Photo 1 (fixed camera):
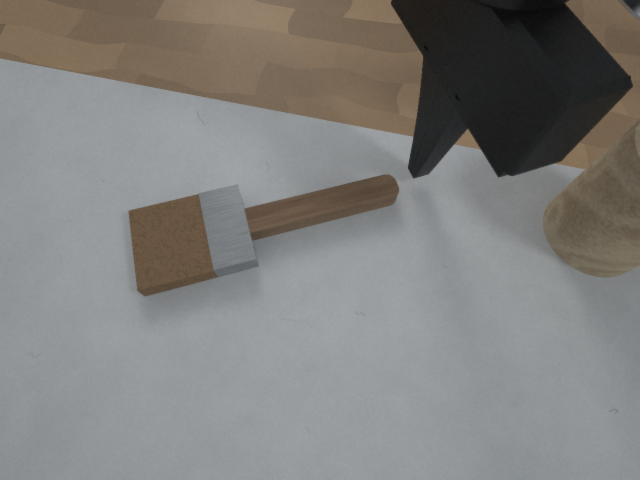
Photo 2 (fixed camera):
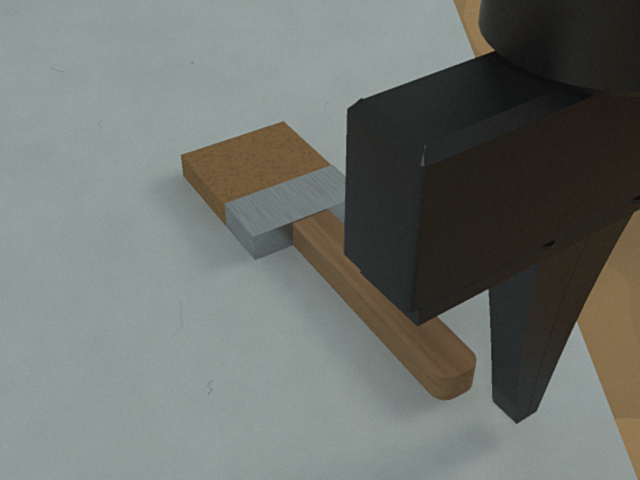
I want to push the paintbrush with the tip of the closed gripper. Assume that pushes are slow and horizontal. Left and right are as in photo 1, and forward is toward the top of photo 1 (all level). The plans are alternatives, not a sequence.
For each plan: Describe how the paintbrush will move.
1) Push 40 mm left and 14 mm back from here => It slides along with almost no turn.
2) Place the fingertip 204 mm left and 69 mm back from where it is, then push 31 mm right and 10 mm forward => It slides along with almost no turn.
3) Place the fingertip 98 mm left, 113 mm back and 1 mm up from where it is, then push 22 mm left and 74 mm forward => It slides along with almost no turn.
